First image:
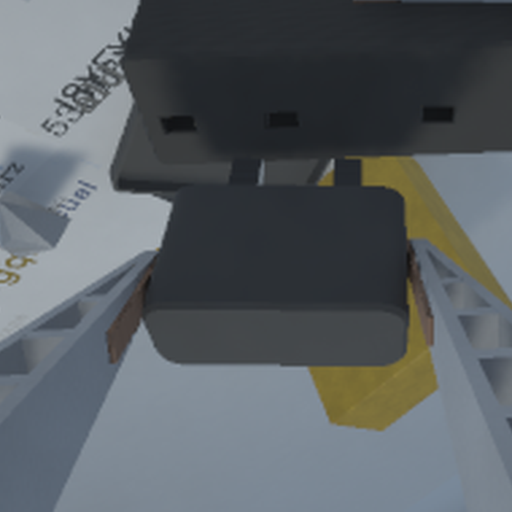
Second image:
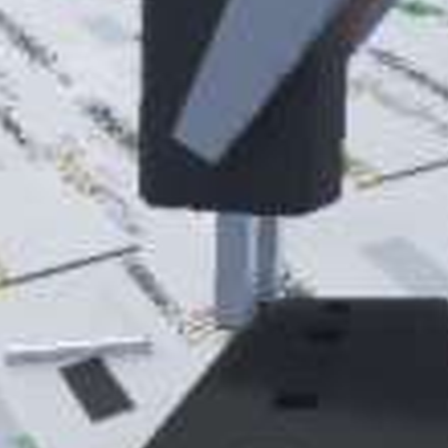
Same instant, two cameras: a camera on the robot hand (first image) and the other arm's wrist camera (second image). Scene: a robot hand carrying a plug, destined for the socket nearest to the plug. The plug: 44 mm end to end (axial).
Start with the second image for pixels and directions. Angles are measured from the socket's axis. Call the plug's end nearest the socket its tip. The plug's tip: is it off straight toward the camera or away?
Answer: Toward, by 2.2°.

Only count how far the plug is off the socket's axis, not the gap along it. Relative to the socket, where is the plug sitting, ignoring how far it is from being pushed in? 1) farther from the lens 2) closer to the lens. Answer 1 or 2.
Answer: 2

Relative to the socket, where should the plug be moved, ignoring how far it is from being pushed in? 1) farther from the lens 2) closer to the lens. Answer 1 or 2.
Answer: 1

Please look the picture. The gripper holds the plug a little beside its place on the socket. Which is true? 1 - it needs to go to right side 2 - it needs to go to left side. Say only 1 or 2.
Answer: 1

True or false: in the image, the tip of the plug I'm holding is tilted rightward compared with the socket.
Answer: False
